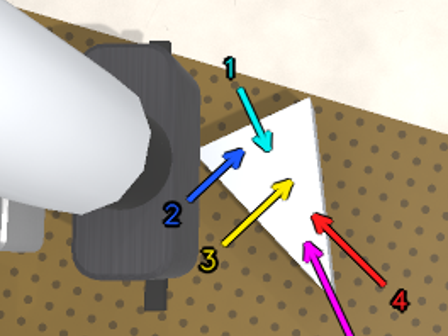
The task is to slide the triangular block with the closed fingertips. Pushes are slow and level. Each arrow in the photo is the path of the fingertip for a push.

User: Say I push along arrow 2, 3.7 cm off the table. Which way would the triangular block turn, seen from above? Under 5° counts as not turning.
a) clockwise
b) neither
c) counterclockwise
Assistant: a
